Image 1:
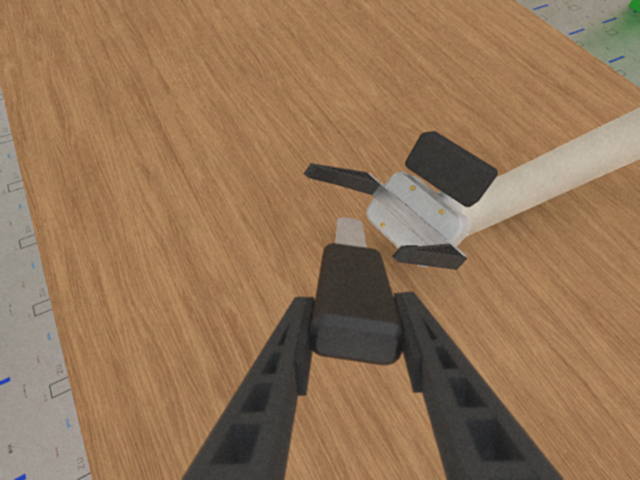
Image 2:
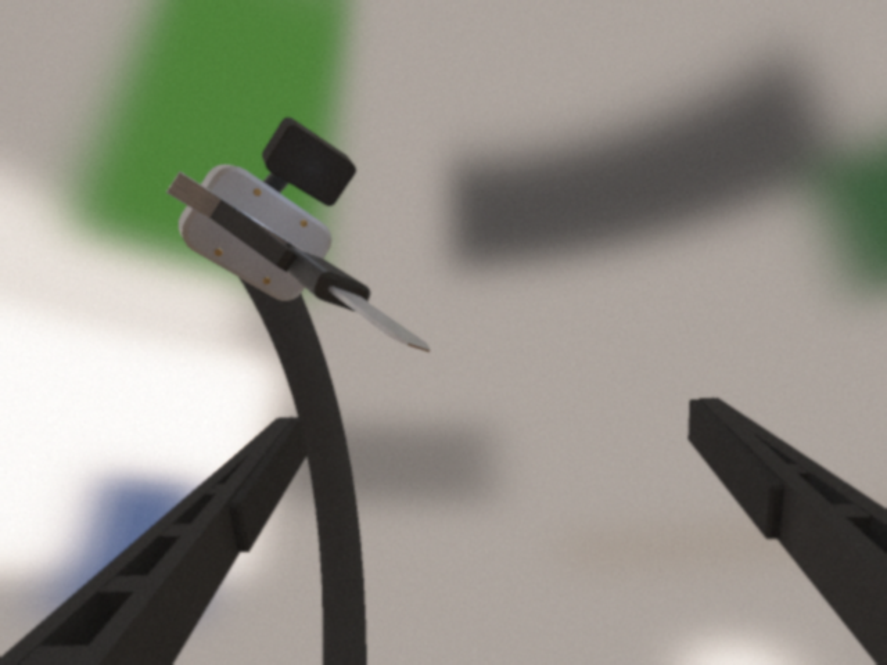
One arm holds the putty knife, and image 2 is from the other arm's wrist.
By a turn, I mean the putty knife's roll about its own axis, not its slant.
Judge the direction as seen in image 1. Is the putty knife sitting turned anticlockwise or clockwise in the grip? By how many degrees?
clockwise, 12°

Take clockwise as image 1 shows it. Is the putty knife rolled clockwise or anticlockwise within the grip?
clockwise

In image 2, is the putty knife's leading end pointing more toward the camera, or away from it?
toward
